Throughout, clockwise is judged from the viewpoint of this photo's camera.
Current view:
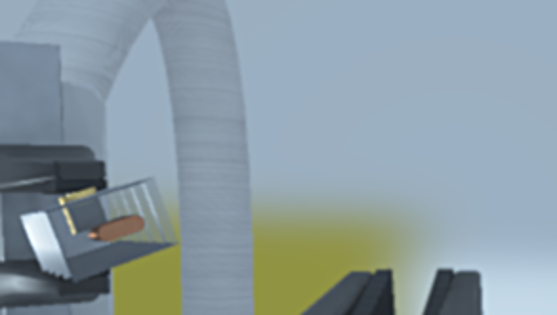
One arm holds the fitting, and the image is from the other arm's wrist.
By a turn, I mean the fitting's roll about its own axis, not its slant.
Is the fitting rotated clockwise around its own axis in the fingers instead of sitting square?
No
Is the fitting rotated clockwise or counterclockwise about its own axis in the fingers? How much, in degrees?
18 deg counterclockwise
